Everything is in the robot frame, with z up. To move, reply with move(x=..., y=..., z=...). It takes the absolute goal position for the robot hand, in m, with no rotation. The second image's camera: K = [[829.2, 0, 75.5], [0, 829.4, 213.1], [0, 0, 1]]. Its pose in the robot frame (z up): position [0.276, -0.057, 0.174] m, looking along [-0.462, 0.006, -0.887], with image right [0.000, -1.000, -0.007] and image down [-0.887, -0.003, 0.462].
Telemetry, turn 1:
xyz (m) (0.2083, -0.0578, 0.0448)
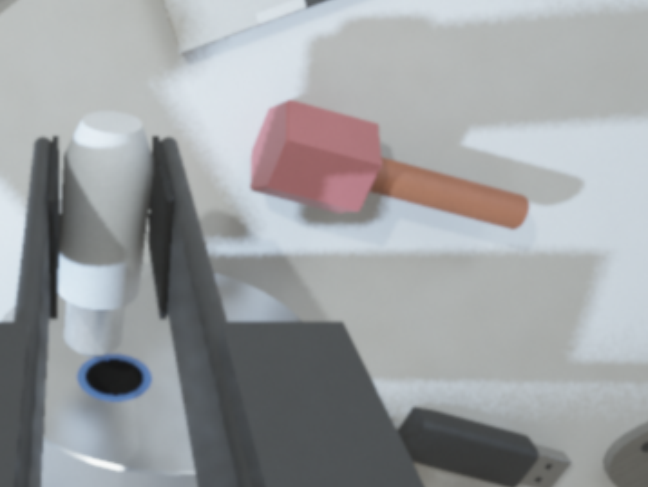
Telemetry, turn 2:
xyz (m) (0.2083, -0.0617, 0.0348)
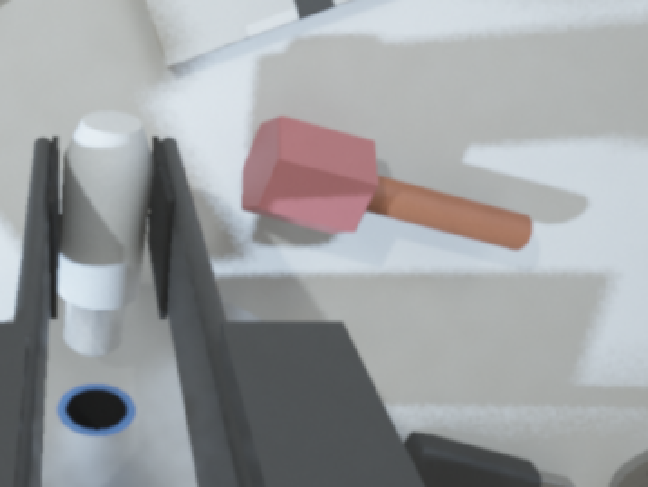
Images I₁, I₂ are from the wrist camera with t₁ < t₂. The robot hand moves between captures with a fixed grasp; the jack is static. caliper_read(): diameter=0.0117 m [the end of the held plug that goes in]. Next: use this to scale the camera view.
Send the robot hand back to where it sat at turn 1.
move(x=0.2083, y=-0.0578, z=0.0448)
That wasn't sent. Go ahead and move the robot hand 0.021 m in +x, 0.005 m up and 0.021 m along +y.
move(x=0.2293, y=-0.0407, z=0.0398)
